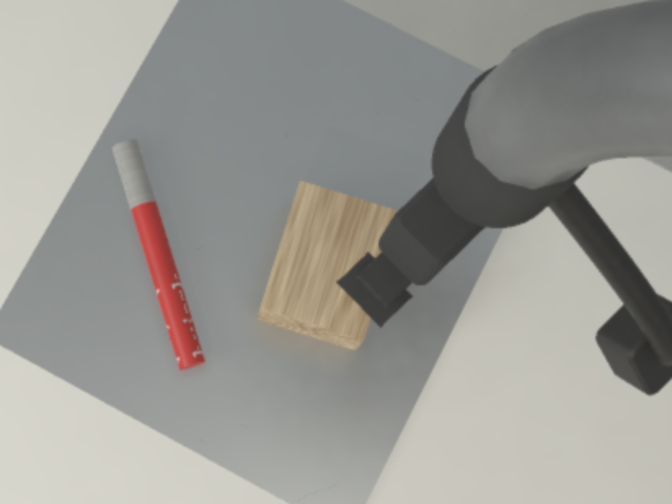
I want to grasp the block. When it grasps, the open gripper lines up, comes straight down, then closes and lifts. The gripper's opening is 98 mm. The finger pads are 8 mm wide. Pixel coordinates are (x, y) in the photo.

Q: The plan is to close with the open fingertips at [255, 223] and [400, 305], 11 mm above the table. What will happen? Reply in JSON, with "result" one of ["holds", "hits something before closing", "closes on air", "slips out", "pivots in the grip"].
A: {"result": "holds"}
